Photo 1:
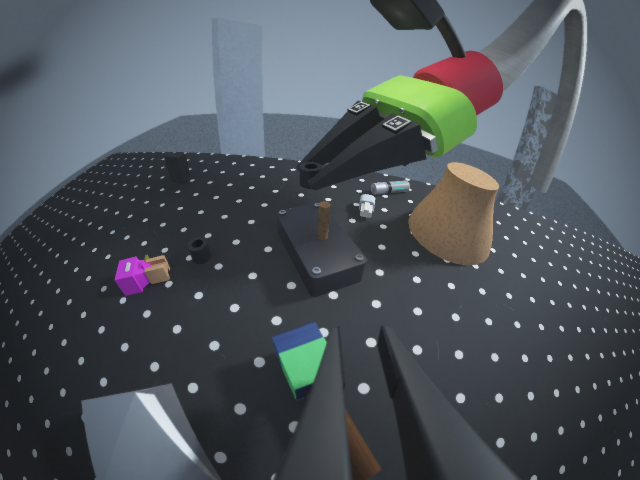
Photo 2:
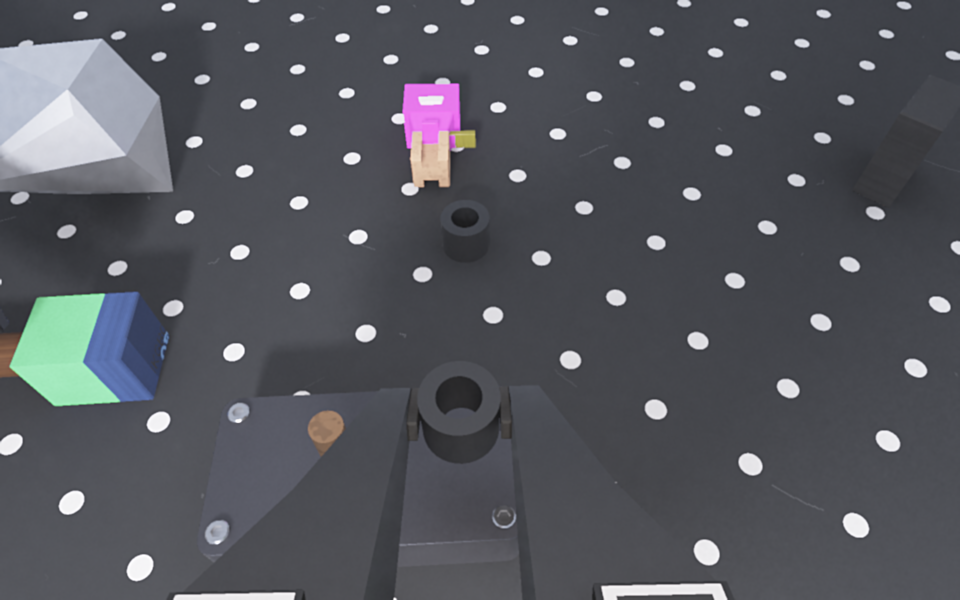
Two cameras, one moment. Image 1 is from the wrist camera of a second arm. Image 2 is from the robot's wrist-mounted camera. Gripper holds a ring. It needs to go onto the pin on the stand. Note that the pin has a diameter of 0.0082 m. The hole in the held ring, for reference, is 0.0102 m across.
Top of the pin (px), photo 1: (324, 204)
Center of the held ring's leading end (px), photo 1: (310, 183)
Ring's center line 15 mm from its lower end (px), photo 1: (311, 166)
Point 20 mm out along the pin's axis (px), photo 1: (326, 179)
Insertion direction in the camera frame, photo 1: [-0.05, 0.76, 0.65]
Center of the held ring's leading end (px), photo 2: (461, 427)
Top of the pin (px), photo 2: (325, 426)
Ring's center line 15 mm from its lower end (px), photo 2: (459, 397)
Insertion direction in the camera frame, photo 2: [0.01, 0.58, 0.81]
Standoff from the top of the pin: 0 mm
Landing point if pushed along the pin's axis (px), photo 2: (461, 428)
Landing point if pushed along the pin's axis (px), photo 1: (310, 184)
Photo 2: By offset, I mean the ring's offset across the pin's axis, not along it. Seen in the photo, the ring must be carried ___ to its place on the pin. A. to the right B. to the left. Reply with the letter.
B
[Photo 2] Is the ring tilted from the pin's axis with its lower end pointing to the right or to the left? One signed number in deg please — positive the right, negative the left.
0
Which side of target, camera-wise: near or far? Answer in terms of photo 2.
Near.
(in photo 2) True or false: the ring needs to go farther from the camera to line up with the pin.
True
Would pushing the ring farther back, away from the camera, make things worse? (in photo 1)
Yes
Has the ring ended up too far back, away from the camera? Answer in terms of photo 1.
Yes
